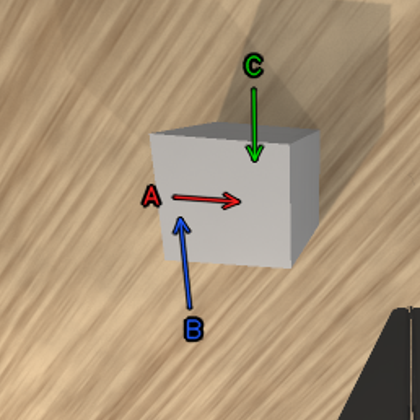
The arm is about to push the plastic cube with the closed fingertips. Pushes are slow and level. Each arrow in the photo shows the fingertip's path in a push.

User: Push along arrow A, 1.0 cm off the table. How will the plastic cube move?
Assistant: It slides, and turns counterclockwise by about 25° (seen from above).
